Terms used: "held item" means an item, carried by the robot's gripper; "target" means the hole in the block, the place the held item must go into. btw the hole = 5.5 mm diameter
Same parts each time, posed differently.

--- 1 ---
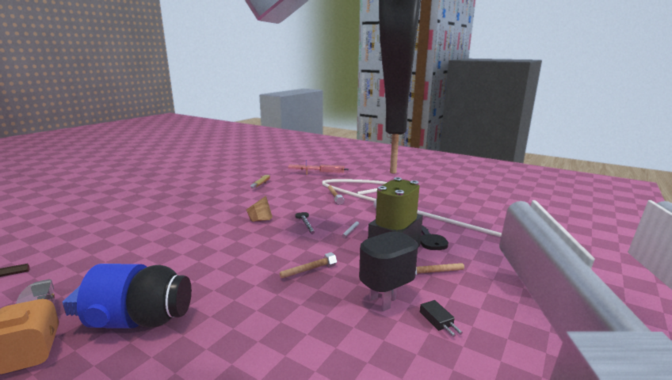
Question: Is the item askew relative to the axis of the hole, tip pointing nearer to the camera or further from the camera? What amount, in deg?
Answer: Nearer, 1°
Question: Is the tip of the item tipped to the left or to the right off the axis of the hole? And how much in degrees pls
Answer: 0°
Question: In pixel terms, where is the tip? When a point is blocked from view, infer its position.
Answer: [393, 173]
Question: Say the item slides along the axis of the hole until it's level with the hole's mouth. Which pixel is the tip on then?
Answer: [392, 187]

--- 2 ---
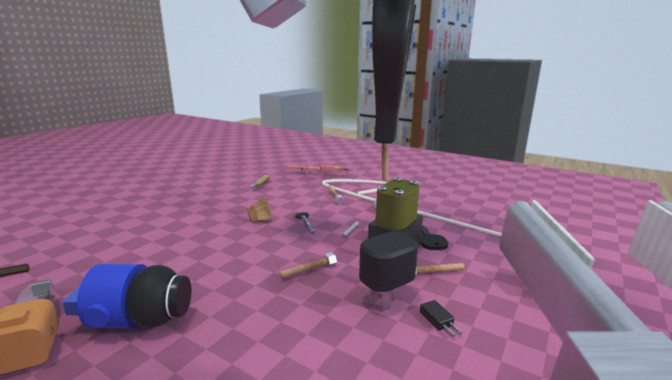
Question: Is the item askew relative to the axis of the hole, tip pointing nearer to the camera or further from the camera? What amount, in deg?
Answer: Further, 7°
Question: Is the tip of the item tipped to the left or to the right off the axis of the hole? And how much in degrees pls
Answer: Right, 3°
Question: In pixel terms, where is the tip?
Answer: [385, 179]
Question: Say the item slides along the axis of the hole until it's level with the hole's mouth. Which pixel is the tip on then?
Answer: [384, 186]

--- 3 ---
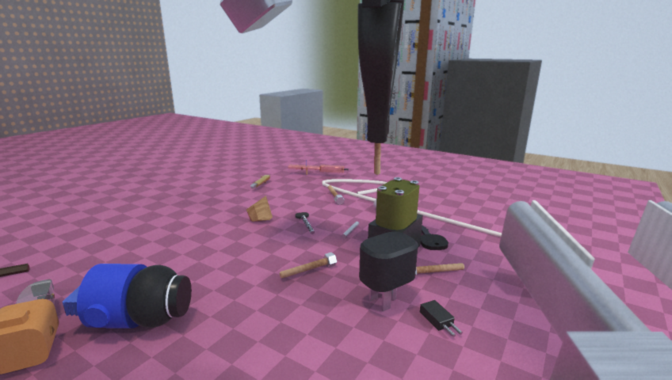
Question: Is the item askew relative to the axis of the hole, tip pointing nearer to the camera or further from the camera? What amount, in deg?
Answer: Further, 14°
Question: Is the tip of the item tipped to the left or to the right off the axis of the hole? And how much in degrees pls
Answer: Right, 1°
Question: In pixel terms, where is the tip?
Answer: [377, 173]
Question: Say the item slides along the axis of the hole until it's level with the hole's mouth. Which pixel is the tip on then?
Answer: [376, 180]

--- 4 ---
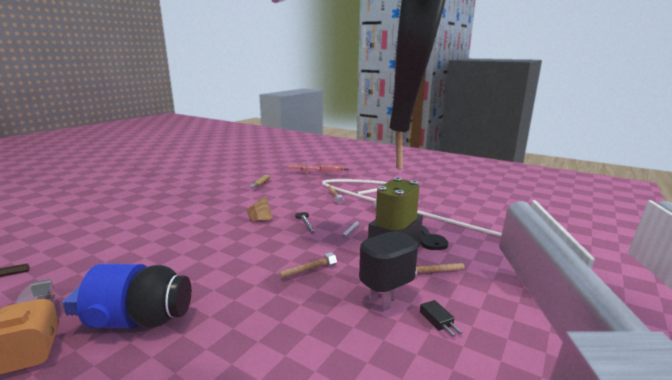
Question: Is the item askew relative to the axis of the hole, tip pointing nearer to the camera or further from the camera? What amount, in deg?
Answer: Nearer, 2°
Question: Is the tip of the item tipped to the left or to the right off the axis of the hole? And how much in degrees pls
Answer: Right, 5°
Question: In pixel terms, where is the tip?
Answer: [399, 168]
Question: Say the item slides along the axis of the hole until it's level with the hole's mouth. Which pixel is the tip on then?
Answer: [398, 184]

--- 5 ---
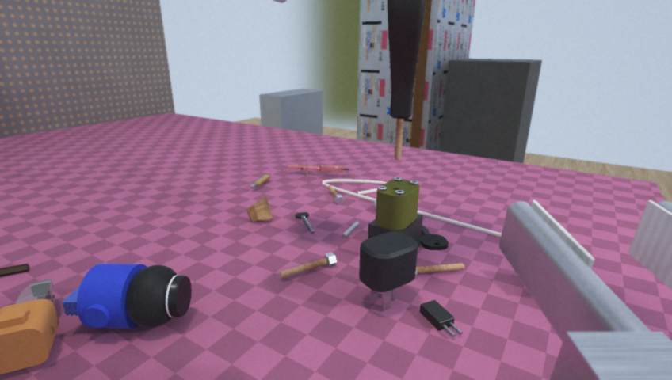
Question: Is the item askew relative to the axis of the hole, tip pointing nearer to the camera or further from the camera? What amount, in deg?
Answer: 0°
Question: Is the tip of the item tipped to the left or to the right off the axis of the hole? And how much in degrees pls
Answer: 0°
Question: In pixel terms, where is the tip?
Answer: [397, 159]
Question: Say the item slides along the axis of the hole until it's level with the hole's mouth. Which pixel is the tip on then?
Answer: [395, 188]

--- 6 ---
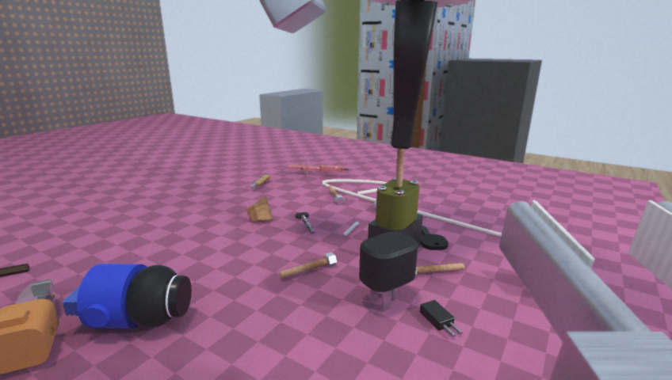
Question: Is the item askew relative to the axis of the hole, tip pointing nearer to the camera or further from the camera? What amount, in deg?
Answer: 0°
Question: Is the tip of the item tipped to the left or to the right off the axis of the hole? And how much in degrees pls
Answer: Right, 1°
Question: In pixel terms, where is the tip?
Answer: [398, 186]
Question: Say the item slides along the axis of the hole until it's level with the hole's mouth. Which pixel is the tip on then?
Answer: [398, 187]

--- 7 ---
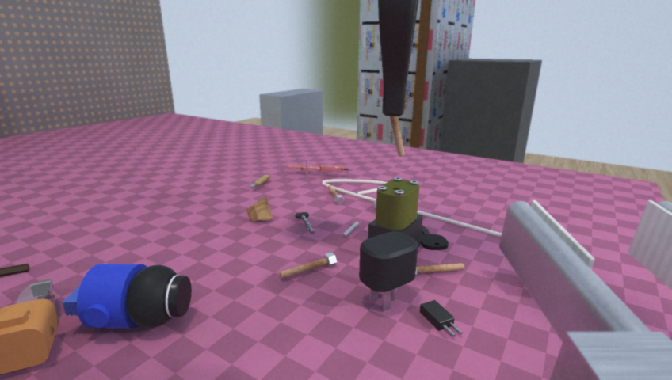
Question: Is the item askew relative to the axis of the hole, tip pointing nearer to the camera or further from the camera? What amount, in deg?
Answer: Further, 4°
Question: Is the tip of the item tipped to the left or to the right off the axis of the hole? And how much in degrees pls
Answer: Right, 15°
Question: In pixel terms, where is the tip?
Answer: [401, 155]
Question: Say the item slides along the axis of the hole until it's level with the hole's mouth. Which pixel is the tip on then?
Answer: [399, 188]

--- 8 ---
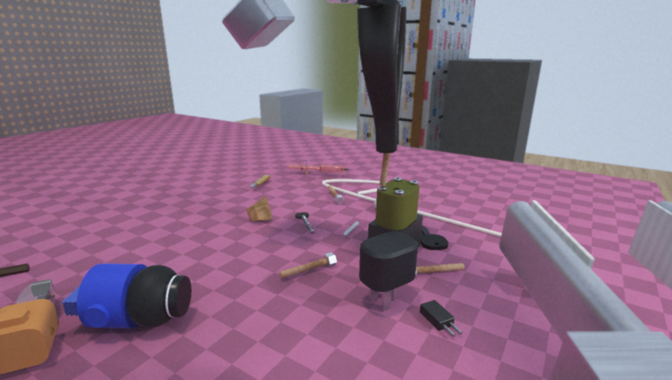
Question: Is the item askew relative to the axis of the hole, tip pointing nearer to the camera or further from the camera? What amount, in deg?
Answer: Further, 12°
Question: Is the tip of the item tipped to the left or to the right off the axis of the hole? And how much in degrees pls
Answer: Left, 4°
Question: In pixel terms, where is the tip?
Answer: [382, 184]
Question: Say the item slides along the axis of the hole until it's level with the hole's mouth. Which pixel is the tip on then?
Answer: [382, 185]
